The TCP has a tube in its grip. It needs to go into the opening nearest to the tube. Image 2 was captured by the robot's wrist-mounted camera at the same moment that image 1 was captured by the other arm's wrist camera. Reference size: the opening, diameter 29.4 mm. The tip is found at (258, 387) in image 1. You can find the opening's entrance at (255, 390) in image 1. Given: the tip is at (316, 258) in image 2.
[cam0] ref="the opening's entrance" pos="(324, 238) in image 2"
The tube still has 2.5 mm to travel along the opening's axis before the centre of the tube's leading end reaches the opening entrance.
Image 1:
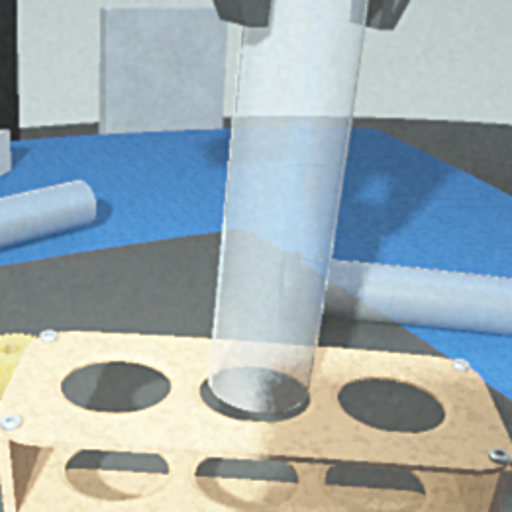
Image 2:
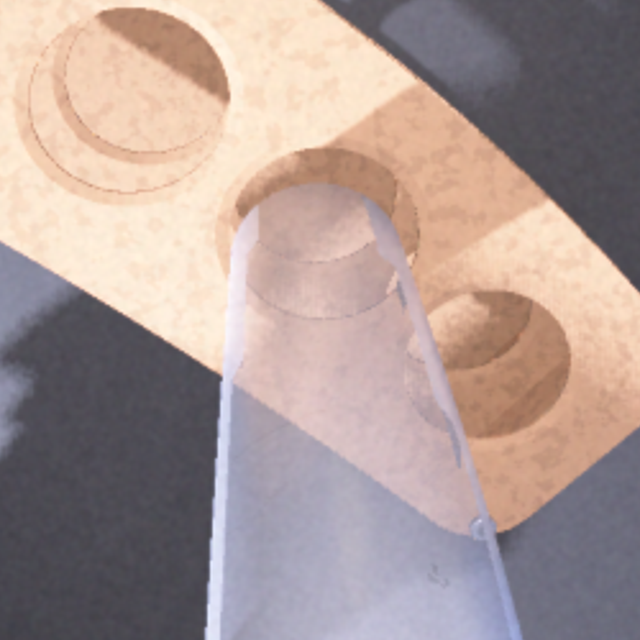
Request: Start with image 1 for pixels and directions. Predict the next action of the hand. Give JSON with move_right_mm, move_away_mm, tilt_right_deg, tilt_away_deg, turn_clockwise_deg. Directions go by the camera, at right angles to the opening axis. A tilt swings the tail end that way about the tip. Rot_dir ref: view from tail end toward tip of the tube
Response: {"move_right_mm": -0.7, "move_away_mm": 2.8, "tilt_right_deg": -2, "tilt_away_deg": 2, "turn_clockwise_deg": 0}
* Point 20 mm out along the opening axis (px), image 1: (261, 321)
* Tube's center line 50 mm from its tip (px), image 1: (282, 203)
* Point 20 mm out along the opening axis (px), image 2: (333, 285)
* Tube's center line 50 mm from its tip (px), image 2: (340, 441)
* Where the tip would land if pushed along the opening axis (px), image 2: (315, 253)
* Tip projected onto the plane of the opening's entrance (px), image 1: (257, 395)
